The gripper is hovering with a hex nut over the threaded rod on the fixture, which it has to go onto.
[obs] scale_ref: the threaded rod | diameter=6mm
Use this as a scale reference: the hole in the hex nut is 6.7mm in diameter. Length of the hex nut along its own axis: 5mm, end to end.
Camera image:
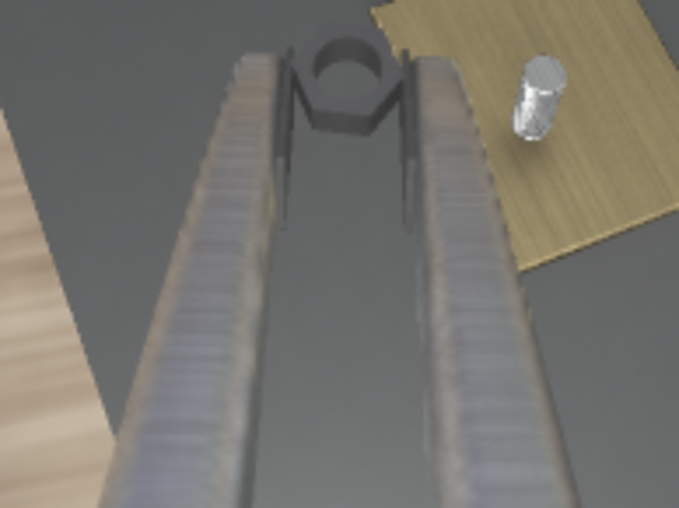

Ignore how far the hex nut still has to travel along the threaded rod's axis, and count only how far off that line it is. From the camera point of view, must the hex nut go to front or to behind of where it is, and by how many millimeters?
To behind, 29.0 mm
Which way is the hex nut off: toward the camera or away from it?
Toward the camera, 29.0 mm.
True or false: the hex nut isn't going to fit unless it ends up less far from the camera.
False
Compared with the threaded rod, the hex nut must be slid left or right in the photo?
Right
